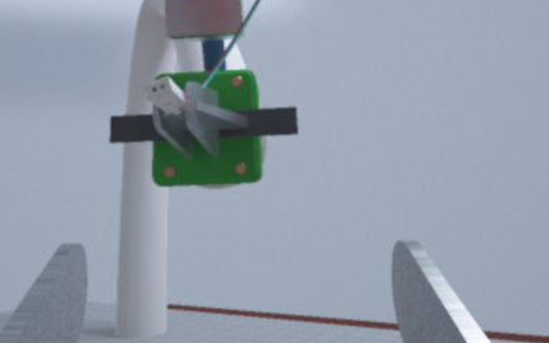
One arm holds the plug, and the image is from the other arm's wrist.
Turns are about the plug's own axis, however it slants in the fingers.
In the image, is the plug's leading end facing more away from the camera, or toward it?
Toward
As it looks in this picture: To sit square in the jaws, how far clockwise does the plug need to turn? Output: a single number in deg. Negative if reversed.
18
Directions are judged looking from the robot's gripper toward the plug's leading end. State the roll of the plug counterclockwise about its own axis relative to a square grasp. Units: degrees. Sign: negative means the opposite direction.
-18
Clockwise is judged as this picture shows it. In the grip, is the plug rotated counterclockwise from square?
Yes
